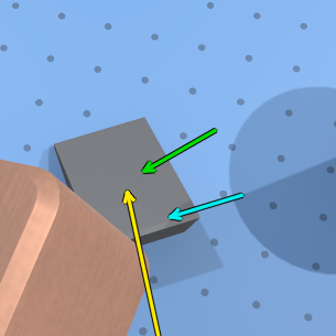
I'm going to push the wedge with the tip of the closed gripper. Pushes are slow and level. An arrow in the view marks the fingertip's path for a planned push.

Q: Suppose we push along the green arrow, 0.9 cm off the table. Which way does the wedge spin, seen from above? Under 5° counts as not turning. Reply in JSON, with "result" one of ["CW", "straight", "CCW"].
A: {"result": "CCW"}

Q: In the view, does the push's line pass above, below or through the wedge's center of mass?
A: Above it

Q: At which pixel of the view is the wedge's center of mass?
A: (126, 197)

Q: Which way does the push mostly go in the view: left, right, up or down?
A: left

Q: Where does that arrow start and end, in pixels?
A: From (215, 130) to (144, 171)
